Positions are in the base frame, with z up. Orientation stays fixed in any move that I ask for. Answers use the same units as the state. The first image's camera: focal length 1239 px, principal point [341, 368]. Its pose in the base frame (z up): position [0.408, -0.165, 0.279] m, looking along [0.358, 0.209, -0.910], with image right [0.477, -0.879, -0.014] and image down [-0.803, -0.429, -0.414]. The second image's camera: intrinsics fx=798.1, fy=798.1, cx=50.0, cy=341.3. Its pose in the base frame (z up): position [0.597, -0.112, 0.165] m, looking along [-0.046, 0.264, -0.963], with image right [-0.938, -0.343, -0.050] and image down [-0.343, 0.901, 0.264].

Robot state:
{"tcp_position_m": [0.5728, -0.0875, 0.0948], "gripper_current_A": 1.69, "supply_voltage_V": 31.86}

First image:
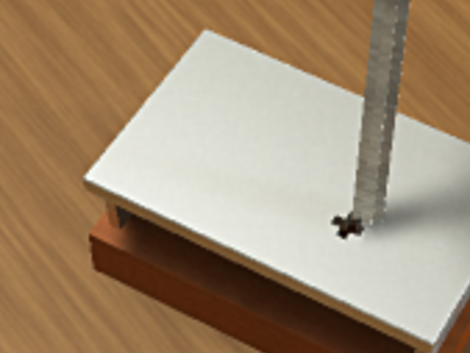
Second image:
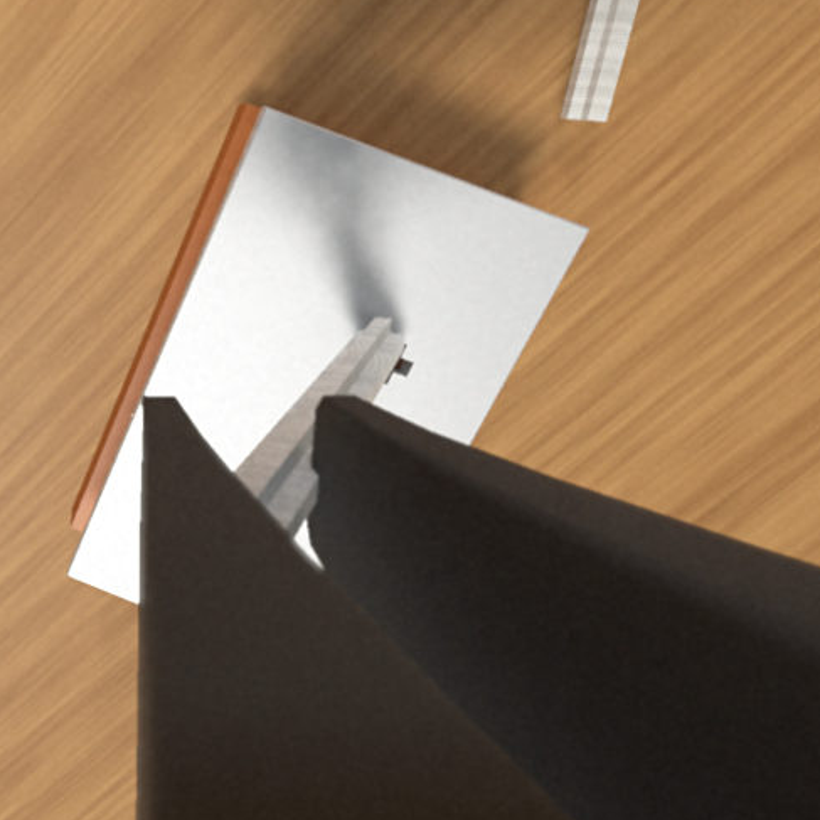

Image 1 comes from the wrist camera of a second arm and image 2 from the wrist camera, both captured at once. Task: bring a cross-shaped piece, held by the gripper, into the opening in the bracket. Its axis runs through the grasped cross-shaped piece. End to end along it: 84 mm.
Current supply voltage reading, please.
31.86 V
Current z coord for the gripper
0.0948
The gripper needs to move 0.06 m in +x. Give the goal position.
[0.6328, -0.0875, 0.0948]
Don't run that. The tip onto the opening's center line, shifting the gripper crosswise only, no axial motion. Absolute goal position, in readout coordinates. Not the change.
[0.5695, -0.0842, 0.0951]
